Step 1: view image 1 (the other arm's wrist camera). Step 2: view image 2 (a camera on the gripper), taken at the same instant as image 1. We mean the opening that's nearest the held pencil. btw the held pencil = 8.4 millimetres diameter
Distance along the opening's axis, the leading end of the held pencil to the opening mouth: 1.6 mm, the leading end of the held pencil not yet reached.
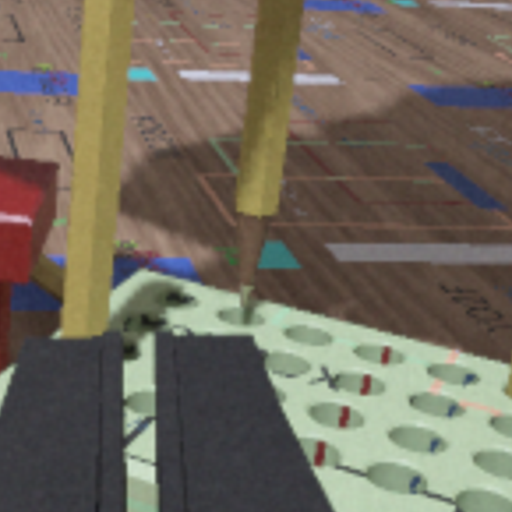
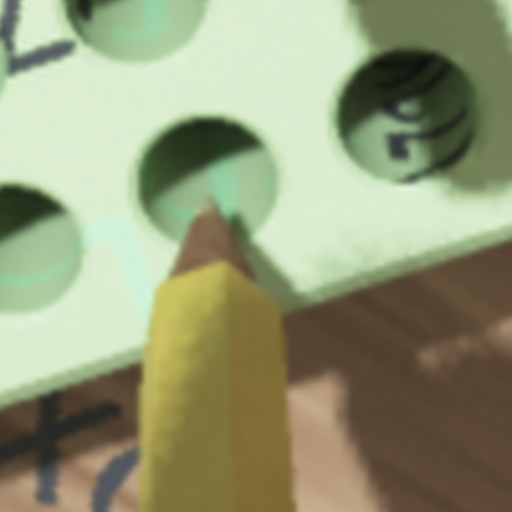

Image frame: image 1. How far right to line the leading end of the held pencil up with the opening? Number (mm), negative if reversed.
-0.1

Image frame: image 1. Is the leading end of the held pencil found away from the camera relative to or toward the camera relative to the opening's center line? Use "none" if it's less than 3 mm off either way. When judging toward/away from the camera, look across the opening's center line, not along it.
none
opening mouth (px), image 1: [241, 315]
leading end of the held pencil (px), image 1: [243, 307]
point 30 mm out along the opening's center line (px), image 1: [260, 165]
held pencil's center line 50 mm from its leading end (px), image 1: [275, 47]
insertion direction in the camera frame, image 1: [-0.08, 0.93, 0.36]
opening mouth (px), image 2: [208, 187]
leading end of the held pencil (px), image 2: [208, 200]
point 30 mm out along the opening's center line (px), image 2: [211, 386]
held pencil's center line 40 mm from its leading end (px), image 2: [215, 485]
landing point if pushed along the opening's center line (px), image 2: [208, 191]
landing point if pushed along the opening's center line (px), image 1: [242, 314]
